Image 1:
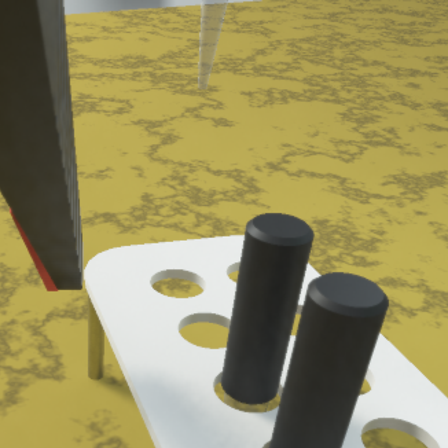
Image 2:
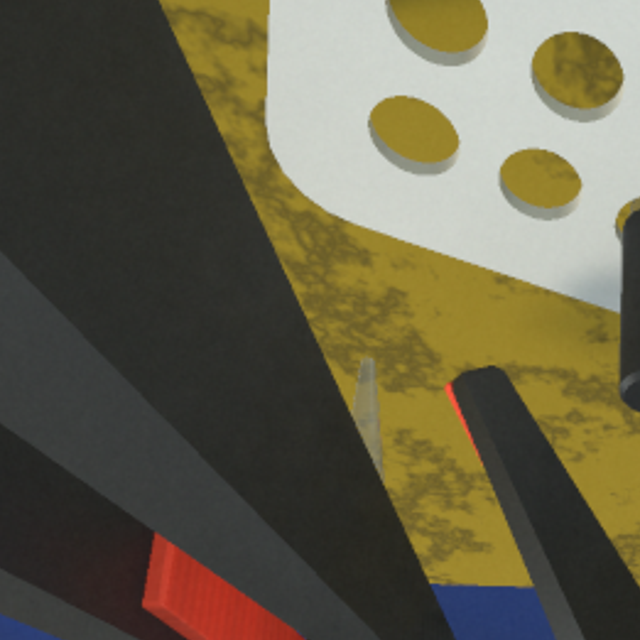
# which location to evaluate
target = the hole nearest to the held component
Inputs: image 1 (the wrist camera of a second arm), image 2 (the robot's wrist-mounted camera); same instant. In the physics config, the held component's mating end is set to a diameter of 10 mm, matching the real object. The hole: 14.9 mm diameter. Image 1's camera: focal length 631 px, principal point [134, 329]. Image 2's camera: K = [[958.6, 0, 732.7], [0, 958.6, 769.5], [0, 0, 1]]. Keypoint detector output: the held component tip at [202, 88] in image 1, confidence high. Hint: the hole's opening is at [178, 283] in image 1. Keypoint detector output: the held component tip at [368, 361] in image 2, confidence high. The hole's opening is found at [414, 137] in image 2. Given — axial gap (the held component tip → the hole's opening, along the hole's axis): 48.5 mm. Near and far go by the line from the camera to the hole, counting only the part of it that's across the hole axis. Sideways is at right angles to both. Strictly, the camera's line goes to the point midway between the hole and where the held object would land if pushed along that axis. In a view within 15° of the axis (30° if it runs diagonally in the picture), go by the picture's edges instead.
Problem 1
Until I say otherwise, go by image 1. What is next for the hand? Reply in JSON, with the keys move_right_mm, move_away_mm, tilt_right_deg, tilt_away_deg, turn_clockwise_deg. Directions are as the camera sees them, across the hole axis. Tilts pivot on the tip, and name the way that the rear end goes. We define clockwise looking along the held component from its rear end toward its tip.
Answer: {"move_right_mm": -1.0, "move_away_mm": -4.1, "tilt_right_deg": -2, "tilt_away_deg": 2, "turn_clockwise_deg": 0}

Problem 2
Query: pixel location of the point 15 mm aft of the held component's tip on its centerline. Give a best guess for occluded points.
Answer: [212, 14]

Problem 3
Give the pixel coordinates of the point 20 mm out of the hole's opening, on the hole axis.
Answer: [185, 212]

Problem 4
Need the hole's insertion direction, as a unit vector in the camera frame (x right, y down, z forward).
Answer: [-0.05, 0.82, 0.58]

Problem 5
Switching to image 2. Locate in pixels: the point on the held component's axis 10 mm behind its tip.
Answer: [365, 418]

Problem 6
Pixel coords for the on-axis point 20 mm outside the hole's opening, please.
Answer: [404, 231]

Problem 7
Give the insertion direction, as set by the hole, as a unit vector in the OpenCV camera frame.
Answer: [-0.01, -0.96, 0.28]

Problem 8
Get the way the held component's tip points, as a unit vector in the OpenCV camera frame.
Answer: [-0.07, -0.96, 0.29]

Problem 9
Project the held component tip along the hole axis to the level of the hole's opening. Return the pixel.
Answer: [396, 117]

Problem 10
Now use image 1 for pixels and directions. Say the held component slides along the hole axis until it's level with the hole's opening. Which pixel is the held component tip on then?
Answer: [182, 275]
